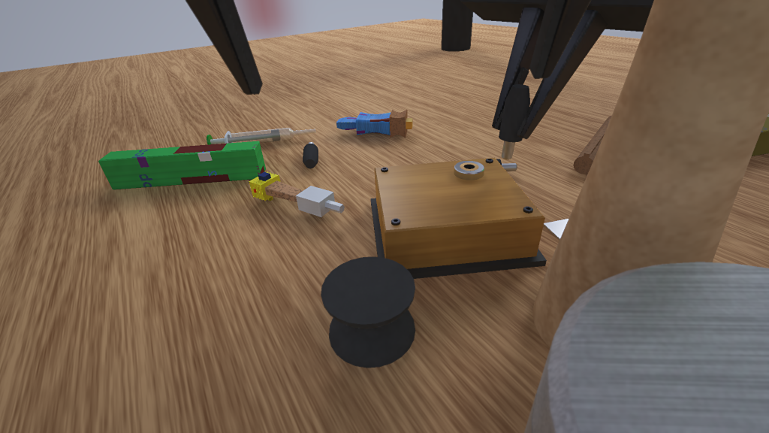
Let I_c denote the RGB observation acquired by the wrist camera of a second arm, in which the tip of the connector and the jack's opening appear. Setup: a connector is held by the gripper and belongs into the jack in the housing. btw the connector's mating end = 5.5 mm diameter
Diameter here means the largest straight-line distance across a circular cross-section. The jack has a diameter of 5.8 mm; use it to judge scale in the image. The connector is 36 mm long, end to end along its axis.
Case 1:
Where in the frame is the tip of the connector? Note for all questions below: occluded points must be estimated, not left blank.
[506, 158]
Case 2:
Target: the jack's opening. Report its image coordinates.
[469, 166]
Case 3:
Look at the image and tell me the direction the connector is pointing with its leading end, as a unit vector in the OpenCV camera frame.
[0.00, 0.84, 0.54]
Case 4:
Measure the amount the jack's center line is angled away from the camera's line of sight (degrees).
64.2°
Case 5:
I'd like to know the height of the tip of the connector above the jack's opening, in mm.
5.3 mm
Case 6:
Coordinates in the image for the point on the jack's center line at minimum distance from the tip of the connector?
[470, 157]
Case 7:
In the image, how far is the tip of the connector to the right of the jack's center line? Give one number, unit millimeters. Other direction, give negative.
18.1
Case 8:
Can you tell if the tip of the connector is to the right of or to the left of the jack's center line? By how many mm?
right, 18.1 mm
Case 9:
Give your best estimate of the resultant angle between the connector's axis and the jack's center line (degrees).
3.0°
